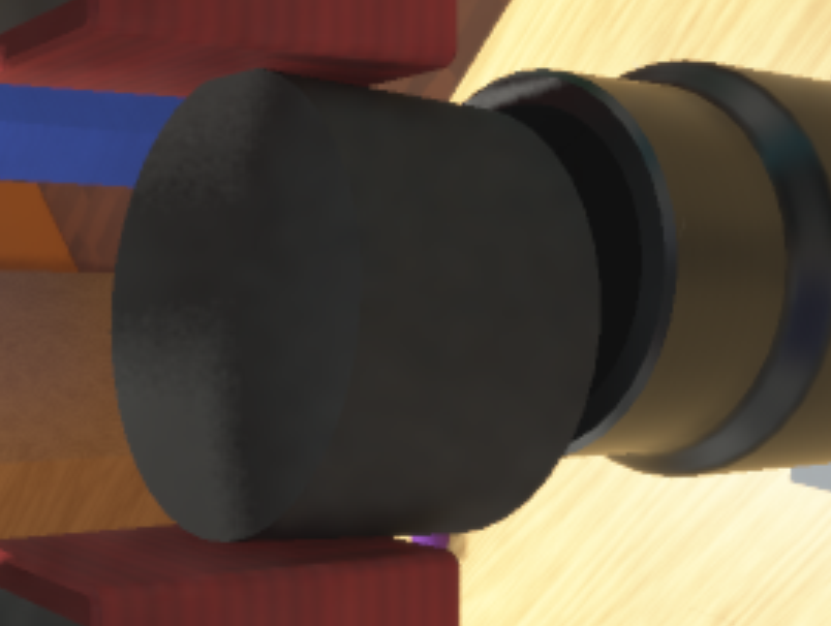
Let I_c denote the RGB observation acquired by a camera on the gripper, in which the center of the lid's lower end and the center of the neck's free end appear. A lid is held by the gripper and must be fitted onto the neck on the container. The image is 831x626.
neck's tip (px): (518, 264)
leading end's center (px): (449, 319)
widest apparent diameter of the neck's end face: 376 px
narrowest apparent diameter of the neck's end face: 265 px
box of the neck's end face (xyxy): [398, 77, 664, 452]
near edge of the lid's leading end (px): (602, 325)
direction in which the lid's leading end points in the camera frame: [0.81, 0.06, 0.58]
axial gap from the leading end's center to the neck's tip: 0.3 cm

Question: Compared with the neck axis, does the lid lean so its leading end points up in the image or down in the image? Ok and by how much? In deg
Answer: 3° down

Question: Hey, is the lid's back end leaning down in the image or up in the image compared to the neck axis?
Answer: up

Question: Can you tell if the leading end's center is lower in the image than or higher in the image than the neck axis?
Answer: lower

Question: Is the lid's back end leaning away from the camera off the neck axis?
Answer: yes

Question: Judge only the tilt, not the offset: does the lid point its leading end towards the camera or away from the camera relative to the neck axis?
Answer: towards

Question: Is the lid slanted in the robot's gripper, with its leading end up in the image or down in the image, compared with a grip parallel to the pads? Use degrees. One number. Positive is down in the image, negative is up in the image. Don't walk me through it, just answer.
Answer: 4

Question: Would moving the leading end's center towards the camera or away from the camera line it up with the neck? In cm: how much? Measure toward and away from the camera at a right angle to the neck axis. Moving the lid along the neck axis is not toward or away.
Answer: 0.5 cm towards

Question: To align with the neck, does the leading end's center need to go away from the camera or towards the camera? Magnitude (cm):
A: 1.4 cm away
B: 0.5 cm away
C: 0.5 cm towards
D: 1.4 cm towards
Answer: C
